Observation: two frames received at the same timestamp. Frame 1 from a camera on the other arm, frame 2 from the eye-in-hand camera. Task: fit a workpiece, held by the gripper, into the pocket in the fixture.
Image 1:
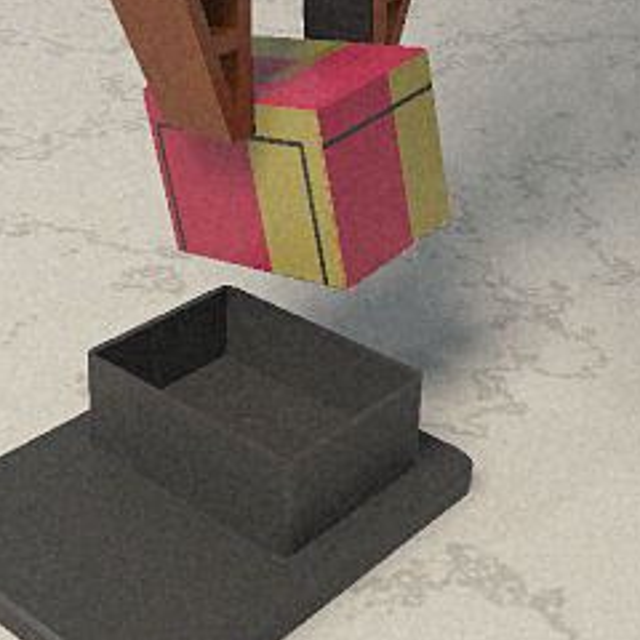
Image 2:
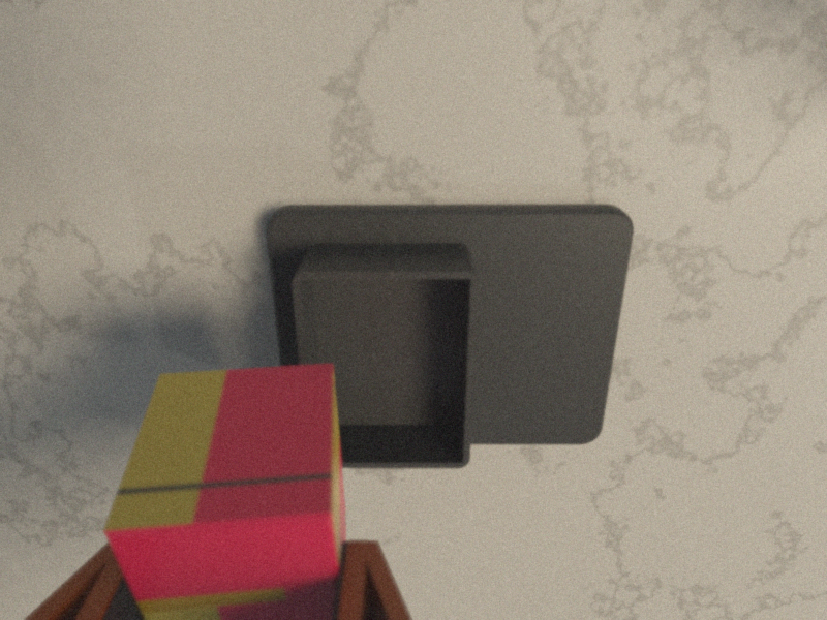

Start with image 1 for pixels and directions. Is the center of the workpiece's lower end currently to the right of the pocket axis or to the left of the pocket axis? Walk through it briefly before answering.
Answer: Leading end at (312, 237), pocket at (253, 364)
Gap along the axis ≈ 13.6 mm
Pushed straight in, it lands at (310, 301)
Its miss has a component of 54.1 px to the right
Scale that way ≈ 5.43 px/mm
Offset = 54.1 / 5.43 = 10.0 mm
So: right
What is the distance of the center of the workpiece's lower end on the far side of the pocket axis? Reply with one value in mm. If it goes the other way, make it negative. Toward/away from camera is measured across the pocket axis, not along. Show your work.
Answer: Image 1: leading end at (312, 237), pocket at (253, 364)
Image 2: leading end at (263, 446), pocket at (387, 377)
Let g be the gap along the axis, d the offset away from image 1's camera, and s the offset to the right in image 1
s ≈ 10.0 mm
In image 1 it looks 23.9 mm out along the axis: 0.85 g + 0.52 d - 0.01 s = 23.9
In image 2 it looks -23.8 mm across the axis (right is positive): -0.7 d - 0.71 s = -23.8
Solving: g = 13.6 mm, d = 23.9 mm
So: 23.9
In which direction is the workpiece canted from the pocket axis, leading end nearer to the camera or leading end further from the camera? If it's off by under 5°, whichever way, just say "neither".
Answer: neither
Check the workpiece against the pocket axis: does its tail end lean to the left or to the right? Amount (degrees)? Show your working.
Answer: Leading end at (312, 237)
30 mm back along its center line: (285, 87)
If it were straight, that would be at (319, 87)
The difference has a component of 33.7 px to the left
At about 5.57 px/mm, that's 33.7 / 5.57 = 6.1 mm
Its tail end leans asin(6.1 / 30) = 12° that way, so its leading end points to the right
So: left, 12°
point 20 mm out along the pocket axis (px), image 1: (256, 263)
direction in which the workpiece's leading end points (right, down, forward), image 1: [0.18, 0.91, 0.36]
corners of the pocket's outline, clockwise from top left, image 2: (299, 279), (470, 279), (463, 463), (315, 462)
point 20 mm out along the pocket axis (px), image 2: (382, 433)
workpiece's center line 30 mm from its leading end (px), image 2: (245, 585)
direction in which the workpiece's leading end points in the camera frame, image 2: [-0.10, -0.57, 0.82]
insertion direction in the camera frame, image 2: [0.01, -0.42, 0.91]
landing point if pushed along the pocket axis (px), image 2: (277, 408)
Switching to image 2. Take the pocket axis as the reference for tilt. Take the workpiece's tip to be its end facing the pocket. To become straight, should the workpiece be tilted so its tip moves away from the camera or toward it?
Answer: It should be tilted so its tip moves away from the camera.
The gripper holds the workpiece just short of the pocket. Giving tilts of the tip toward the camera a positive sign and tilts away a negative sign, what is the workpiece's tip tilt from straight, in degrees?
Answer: +8°
